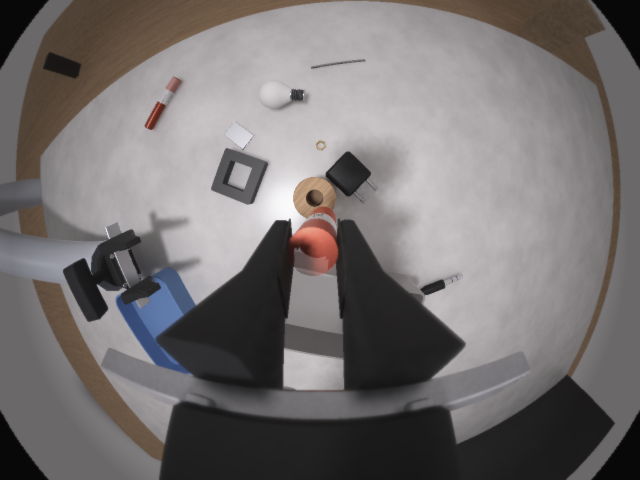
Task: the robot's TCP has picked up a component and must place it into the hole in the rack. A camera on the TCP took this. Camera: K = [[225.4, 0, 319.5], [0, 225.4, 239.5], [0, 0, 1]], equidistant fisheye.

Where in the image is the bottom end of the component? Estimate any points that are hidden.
(323, 218)

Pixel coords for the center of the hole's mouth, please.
(314, 198)

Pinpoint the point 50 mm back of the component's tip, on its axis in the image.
(317, 235)

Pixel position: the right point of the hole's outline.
(323, 198)

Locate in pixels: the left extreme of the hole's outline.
(305, 198)

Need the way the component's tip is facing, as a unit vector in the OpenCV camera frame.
[0.06, -0.23, 0.97]

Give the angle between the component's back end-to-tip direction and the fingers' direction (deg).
24 degrees

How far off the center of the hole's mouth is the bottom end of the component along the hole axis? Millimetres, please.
Can't tell exactly when looking along the axis: roughly 54 to 75 mm. A look from the side would help.

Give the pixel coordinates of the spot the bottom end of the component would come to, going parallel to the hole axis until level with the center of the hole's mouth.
(322, 209)

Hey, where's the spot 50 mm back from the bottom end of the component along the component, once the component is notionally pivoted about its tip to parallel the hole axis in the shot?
(325, 234)

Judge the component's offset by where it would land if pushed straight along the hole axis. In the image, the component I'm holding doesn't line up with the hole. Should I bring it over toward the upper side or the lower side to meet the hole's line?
upper

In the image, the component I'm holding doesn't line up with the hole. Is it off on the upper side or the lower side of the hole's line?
lower
